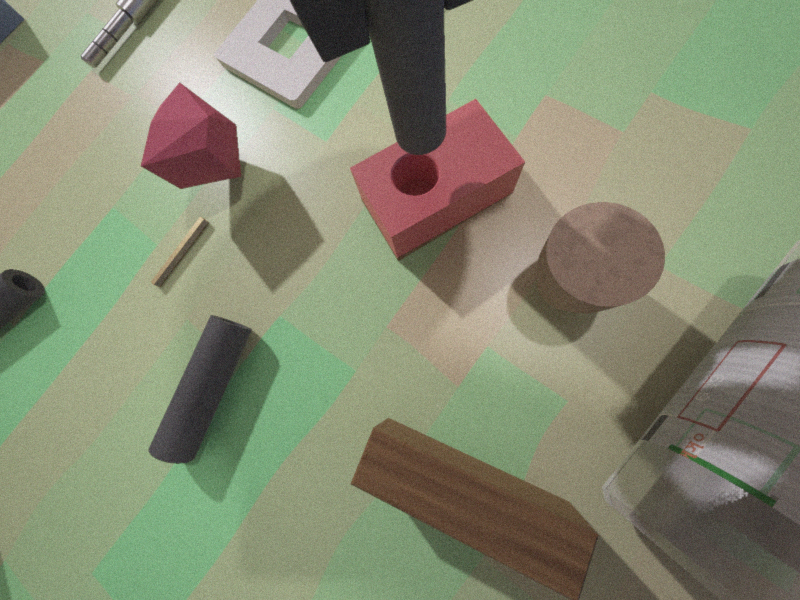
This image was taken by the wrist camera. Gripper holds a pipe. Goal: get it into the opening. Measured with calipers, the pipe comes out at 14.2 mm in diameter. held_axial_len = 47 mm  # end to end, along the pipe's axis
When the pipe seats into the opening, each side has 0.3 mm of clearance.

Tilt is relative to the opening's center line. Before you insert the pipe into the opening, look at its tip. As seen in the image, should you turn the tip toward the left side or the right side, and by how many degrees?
The left side, 3.0 degrees
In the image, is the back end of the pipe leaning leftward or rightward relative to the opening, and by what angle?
Leftward, 3.0°
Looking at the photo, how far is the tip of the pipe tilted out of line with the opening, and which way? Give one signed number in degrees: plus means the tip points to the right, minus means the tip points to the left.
3.0°
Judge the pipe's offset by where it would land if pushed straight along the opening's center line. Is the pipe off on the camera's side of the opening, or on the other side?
the other side
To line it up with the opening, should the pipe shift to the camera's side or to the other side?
the camera's side
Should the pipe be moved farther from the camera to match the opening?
No
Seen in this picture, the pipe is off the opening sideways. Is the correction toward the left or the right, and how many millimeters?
Toward the left, 2.4 mm
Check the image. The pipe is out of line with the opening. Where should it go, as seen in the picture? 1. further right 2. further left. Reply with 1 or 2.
2
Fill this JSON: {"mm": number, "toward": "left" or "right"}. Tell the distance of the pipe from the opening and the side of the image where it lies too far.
{"mm": 2.4, "toward": "right"}
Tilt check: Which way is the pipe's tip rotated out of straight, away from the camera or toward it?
The tip is rotated 4.3° away from the camera.
